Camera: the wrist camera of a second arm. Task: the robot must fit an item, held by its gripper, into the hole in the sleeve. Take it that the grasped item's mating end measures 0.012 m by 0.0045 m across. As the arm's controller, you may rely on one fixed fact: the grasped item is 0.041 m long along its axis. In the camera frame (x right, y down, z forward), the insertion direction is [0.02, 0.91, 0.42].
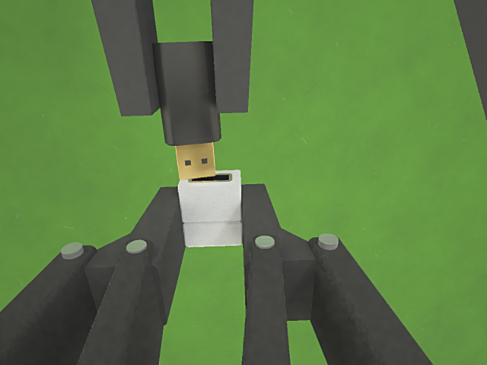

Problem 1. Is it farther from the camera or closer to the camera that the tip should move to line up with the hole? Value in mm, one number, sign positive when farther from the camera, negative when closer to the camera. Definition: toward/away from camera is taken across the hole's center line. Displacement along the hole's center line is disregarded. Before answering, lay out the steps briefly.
Tip at [197, 175], hole at [210, 178]
Gap along the axis ≈ 0.3 mm
Pushed straight in, it lands at [197, 176]
Its miss has a component of 2.4 px farther from the camera
Scale that way ≈ 1.19 px/mm
Offset = 2.4 / 1.19 = 2.0 mm
Final answer: -2.0
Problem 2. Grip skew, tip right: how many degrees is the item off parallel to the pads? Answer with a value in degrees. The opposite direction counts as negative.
1
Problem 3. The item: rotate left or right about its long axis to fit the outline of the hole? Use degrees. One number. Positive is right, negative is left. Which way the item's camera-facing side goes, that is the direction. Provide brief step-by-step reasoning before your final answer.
Across its tip, its midline runs from [179, 178] to [215, 173]
Matched to the hole, that would run from [179, 176] to [215, 175]
So it's rolled about 11° right
Final answer: -11
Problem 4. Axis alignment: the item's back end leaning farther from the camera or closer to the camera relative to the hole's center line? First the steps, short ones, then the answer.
If it were straight, the item would be seen about 67° from end-on
It's seen about 69° from end-on
Its back end leans 69 - 67 = 2° farther from the camera, so its tip points closer to the camera
Final answer: Farther
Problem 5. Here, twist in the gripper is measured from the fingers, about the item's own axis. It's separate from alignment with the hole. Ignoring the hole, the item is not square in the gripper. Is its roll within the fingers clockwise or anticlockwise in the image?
Anticlockwise
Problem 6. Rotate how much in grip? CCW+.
-11°
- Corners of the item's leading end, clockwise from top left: [179, 175], [214, 171], [215, 176], [179, 180]
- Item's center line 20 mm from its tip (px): [191, 116]
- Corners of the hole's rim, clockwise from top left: [192, 175], [229, 174], [228, 180], [191, 181]
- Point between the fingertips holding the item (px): [189, 107]
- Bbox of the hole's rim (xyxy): [191, 174, 229, 181]
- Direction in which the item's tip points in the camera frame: [0.04, 0.92, 0.39]
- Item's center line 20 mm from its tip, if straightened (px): [191, 116]
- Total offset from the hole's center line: 4.8 mm
